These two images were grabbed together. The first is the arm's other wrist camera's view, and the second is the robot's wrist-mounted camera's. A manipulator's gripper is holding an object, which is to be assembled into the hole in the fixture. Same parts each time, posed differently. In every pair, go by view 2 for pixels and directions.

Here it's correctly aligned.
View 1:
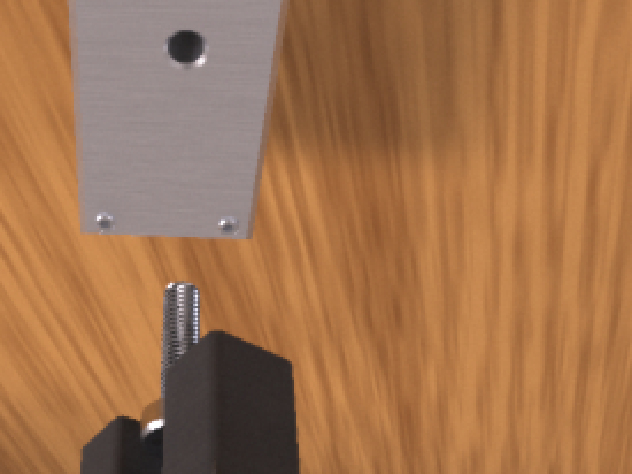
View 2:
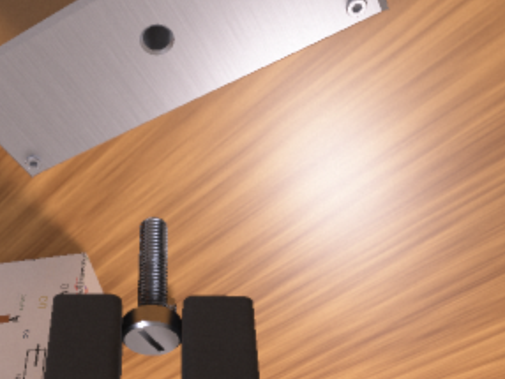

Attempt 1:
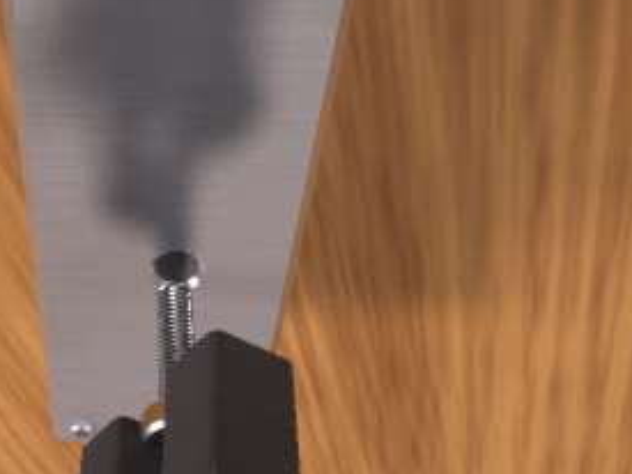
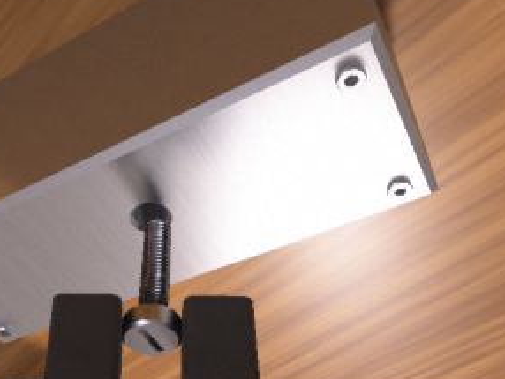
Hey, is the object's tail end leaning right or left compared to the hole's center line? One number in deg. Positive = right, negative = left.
-2
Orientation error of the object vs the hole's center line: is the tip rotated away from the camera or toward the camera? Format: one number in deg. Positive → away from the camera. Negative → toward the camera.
+1
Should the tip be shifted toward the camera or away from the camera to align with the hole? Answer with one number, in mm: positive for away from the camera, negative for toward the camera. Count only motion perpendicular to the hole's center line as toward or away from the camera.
+0.3
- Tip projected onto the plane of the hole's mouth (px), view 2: [158, 216]
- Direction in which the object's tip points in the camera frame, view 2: [0.09, -0.79, 0.61]
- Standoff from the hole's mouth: 3.0 mm

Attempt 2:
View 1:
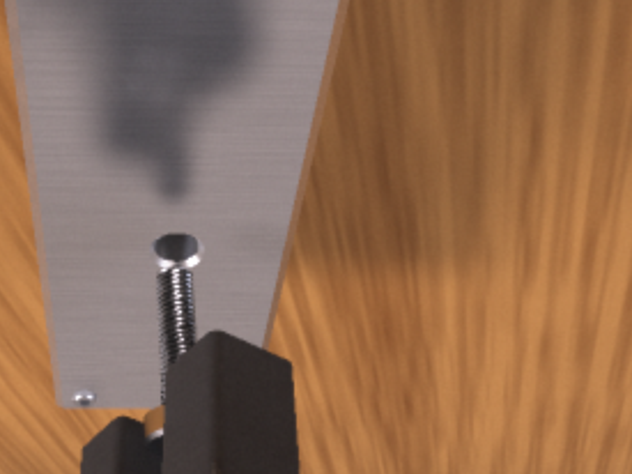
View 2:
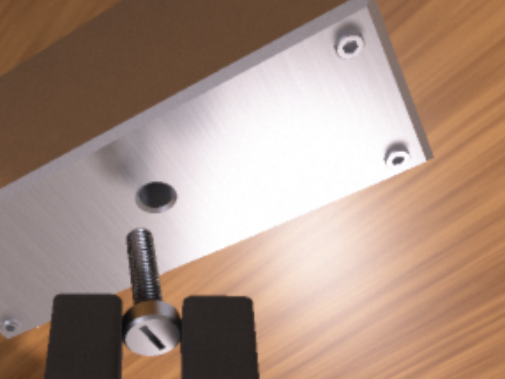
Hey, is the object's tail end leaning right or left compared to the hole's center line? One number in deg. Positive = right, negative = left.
+4
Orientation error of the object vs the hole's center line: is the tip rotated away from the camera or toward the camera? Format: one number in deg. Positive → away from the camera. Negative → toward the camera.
+4
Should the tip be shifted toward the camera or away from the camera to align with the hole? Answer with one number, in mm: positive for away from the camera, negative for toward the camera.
-2.5
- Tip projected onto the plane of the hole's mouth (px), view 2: [138, 209]
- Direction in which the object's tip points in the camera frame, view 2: [-0.06, -0.71, 0.70]
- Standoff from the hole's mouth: 7.6 mm

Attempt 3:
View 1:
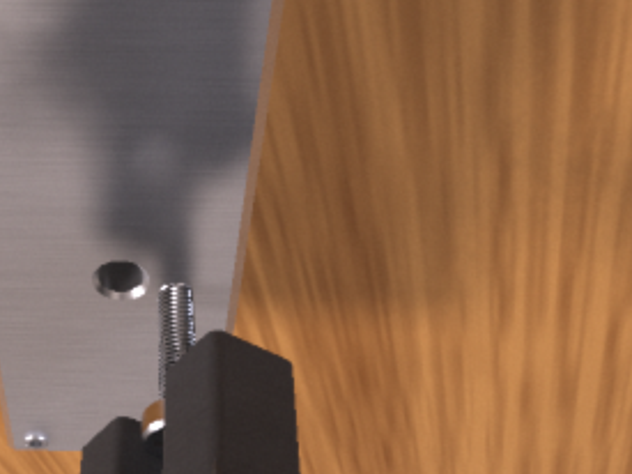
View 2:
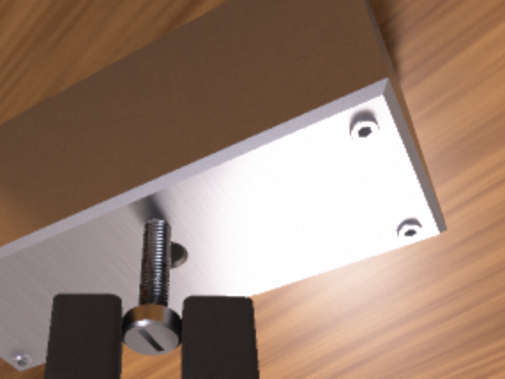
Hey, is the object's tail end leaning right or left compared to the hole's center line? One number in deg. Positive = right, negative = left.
-2
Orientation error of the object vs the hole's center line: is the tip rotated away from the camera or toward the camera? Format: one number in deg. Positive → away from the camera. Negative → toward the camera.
0
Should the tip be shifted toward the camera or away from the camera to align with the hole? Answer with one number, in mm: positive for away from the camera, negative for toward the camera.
+7.6
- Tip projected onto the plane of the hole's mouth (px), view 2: [157, 227]
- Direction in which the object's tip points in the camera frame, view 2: [0.08, -0.79, 0.60]
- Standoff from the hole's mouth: 0.2 mm
